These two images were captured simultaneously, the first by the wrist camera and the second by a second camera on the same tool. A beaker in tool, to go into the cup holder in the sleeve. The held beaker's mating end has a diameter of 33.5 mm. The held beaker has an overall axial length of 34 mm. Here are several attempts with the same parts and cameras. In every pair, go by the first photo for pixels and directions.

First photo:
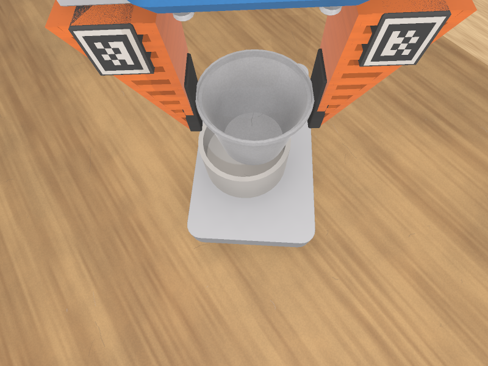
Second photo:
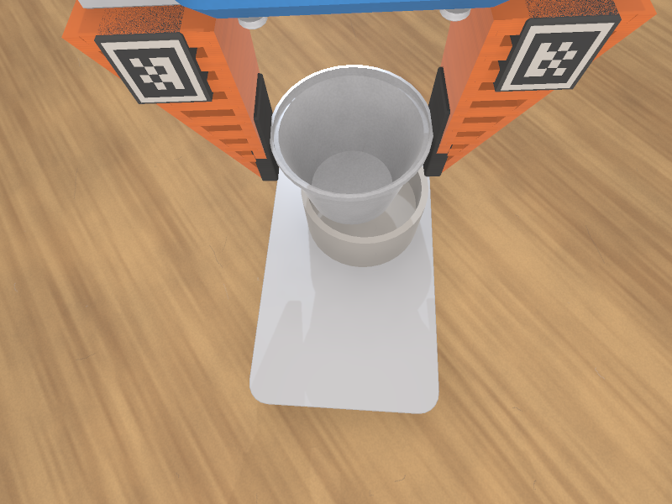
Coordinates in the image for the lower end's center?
(253, 137)
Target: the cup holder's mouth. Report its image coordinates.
(244, 138)

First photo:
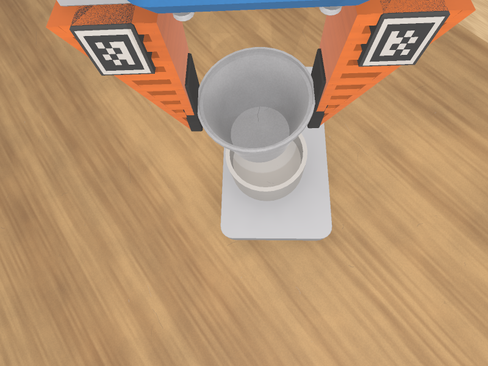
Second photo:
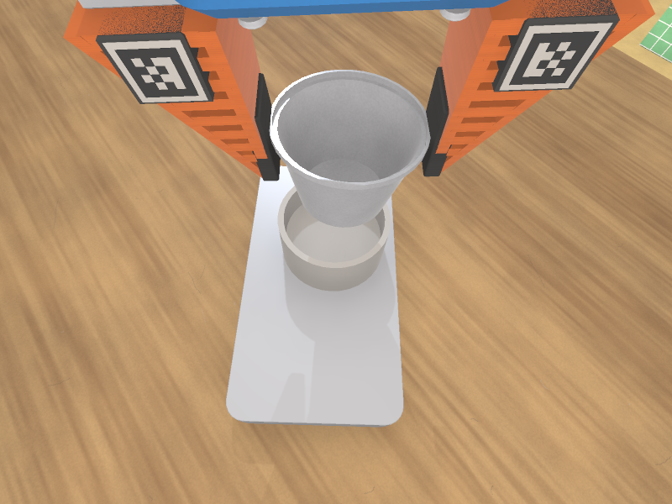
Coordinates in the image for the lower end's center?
(259, 133)
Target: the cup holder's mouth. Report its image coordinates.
(265, 152)

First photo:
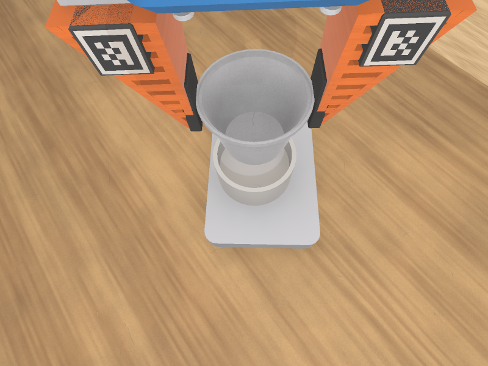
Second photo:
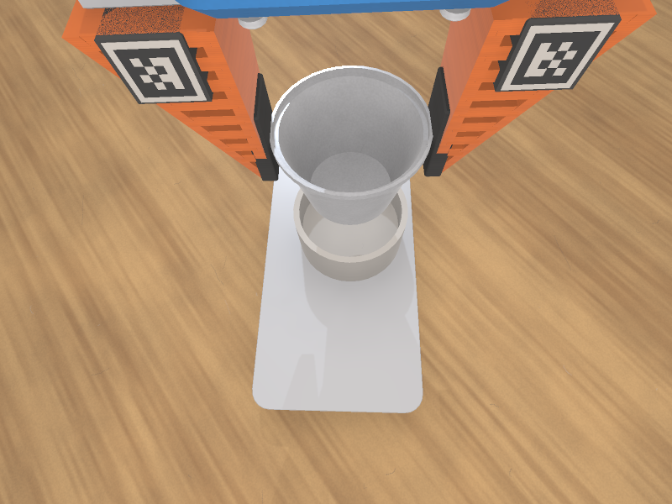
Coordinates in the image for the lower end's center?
(254, 136)
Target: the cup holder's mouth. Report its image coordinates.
(254, 153)

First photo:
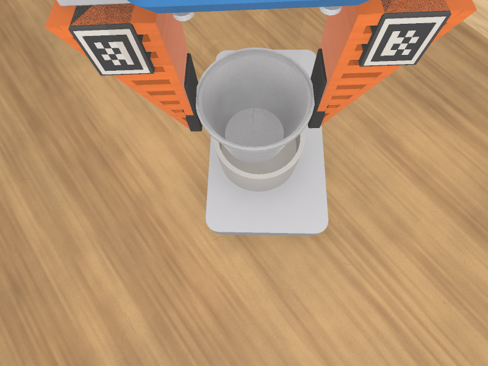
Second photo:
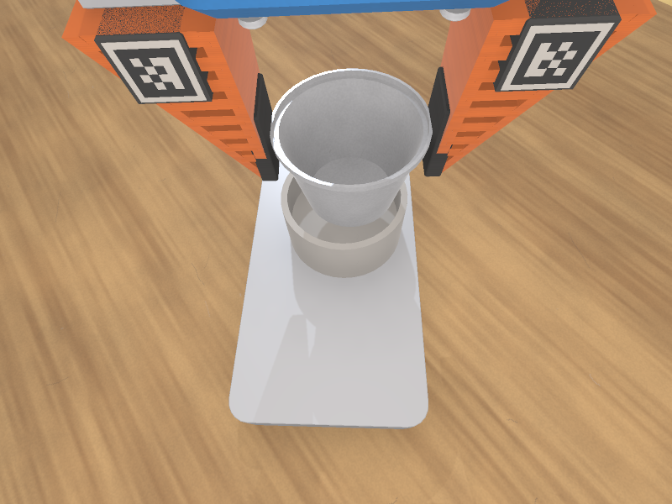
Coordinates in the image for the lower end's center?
(254, 134)
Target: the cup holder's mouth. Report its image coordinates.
(259, 135)

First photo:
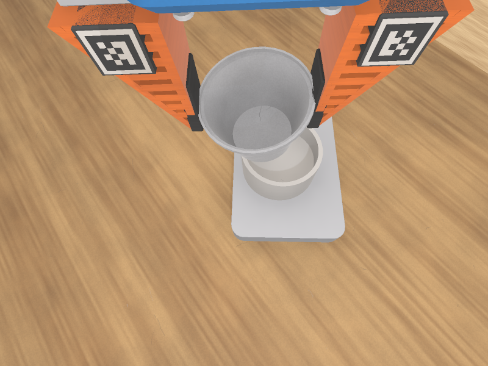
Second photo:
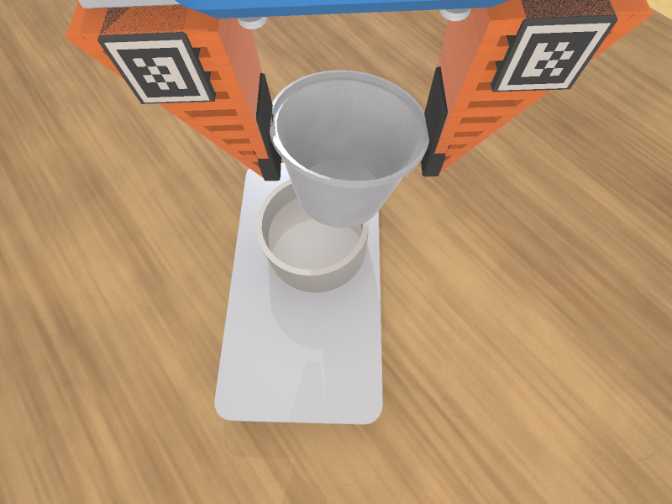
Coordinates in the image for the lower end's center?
(261, 132)
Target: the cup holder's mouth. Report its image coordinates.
(281, 148)
